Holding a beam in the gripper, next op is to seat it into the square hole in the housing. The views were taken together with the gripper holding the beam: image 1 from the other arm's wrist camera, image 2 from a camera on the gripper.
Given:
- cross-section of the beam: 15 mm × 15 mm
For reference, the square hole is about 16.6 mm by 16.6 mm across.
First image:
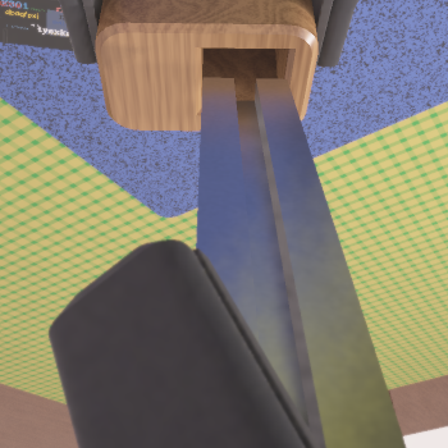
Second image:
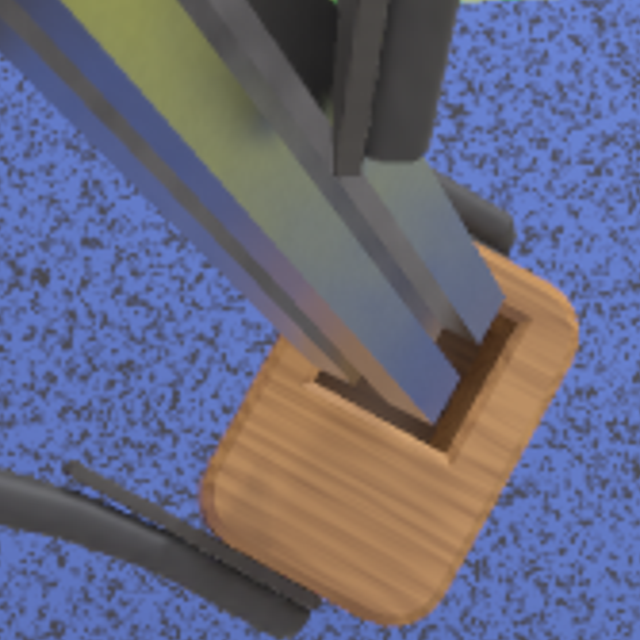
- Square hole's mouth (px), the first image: (242, 84)
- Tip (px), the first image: (242, 117)
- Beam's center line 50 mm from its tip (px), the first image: (263, 297)
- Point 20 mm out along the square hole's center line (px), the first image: (245, 163)
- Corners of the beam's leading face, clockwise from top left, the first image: (202, 77), (287, 79), (280, 154), (201, 152)
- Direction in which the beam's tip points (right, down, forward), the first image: [0.01, -0.47, 0.88]
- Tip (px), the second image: (406, 330)
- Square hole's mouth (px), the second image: (417, 351)
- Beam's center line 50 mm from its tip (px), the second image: (258, 141)
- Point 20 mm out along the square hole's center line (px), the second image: (447, 333)
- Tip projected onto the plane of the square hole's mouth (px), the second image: (391, 341)
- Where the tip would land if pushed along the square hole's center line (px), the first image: (241, 73)
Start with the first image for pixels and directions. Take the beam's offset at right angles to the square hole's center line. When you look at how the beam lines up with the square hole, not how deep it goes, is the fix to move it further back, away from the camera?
Yes
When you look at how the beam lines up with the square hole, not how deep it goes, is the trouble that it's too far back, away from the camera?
No
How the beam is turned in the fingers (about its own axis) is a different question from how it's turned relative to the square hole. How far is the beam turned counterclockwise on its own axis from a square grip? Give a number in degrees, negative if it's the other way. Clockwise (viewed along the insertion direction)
-31.4
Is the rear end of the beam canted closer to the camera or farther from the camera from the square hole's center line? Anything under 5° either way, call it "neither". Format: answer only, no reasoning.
Closer
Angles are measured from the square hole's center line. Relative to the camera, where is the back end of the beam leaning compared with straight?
Toward the camera
